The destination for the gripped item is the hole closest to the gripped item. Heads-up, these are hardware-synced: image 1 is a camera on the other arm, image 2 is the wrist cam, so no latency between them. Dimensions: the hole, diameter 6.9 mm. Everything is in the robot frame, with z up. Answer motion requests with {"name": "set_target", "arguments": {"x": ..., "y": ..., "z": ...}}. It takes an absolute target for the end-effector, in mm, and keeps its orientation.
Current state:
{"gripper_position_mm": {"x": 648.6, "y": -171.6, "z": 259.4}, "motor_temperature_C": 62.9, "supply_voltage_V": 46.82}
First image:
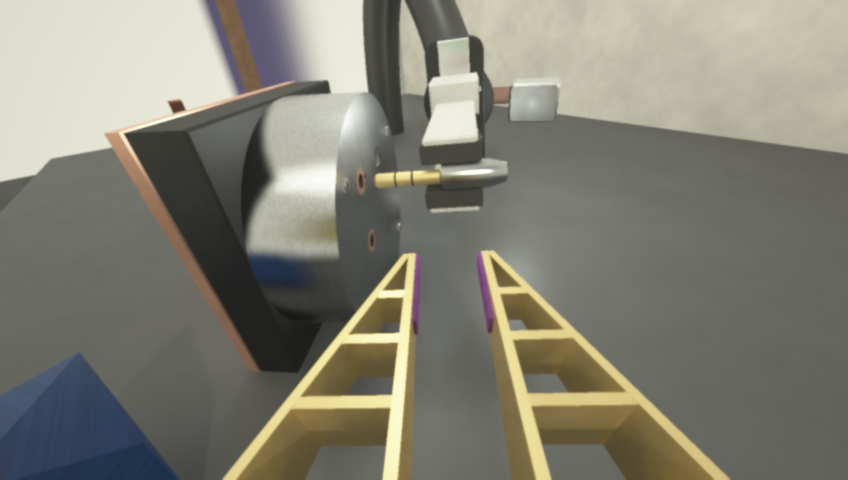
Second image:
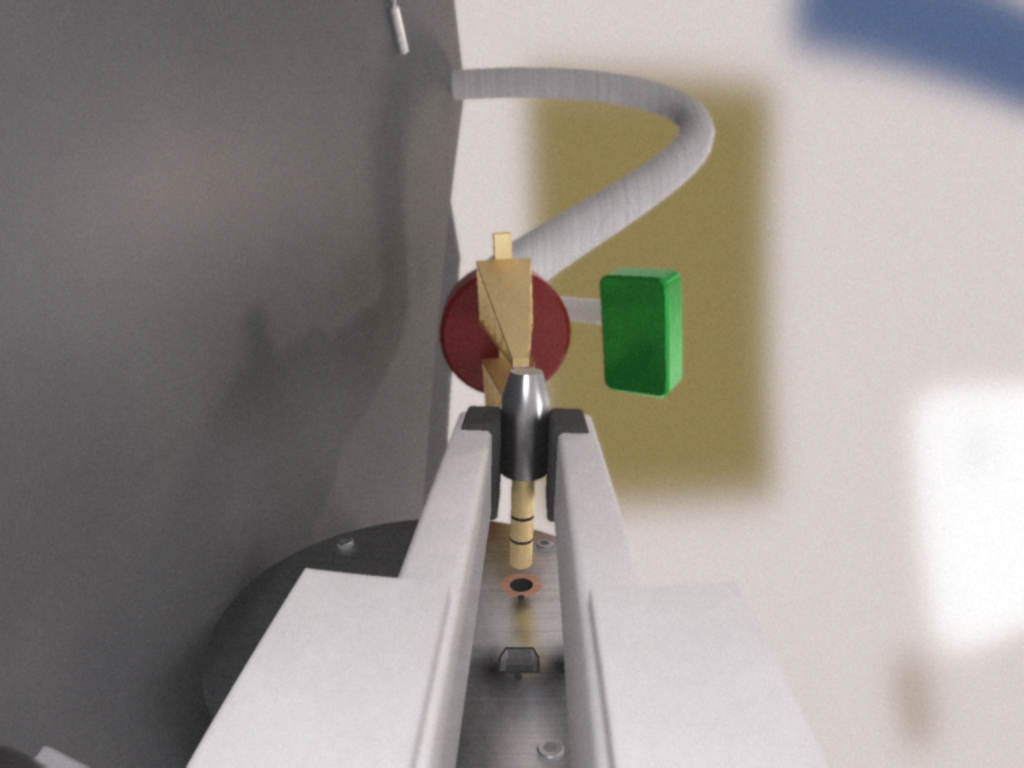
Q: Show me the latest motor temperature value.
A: 62.9 C
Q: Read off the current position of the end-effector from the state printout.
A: {"x": 648.6, "y": -171.6, "z": 259.4}
